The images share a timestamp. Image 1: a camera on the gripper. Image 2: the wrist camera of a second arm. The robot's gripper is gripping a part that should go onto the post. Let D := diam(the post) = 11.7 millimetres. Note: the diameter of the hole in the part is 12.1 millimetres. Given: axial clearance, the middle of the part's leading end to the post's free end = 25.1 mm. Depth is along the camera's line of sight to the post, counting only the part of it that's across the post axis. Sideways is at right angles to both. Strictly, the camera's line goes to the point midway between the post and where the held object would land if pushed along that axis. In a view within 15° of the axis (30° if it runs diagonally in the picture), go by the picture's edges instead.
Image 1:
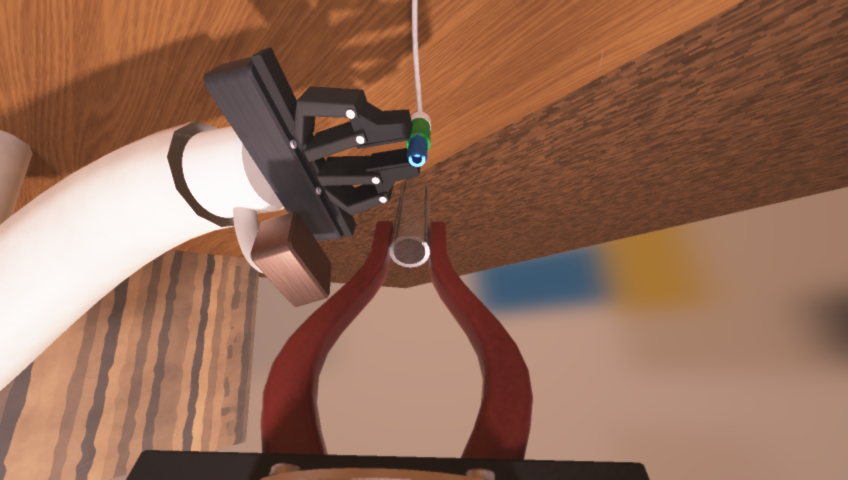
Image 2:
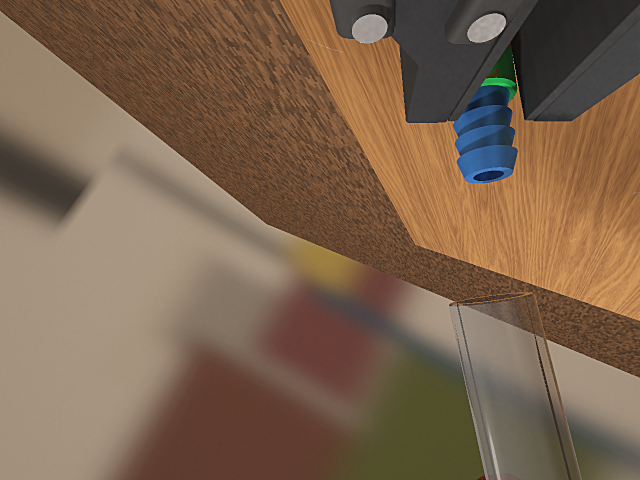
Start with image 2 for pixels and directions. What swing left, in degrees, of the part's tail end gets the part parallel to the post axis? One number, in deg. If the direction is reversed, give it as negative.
6.3

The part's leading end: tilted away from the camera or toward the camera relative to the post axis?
toward

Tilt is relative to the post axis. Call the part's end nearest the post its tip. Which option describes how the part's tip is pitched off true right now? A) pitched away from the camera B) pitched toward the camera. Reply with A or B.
B

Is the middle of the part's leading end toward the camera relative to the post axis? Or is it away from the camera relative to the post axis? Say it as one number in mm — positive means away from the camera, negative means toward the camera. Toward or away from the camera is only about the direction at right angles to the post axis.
-2

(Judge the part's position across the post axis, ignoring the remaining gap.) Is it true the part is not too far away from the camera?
Yes
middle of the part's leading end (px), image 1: [415, 189]
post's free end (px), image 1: [417, 159]
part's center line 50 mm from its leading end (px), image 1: [409, 249]
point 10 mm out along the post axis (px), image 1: [416, 168]
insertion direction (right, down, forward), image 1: [0.02, -0.68, 0.73]
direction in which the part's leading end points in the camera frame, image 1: [0.01, -0.57, 0.82]
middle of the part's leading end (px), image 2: [489, 298]
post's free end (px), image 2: [488, 175]
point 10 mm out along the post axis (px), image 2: [493, 222]
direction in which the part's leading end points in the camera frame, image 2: [-0.16, -0.97, 0.16]
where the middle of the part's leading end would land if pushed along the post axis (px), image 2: [475, 174]
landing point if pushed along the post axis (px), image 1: [417, 164]

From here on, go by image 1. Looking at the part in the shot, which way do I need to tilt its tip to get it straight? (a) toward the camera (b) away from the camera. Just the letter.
a

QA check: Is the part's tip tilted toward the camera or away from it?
The tip is tilted 8.5° away from the camera.
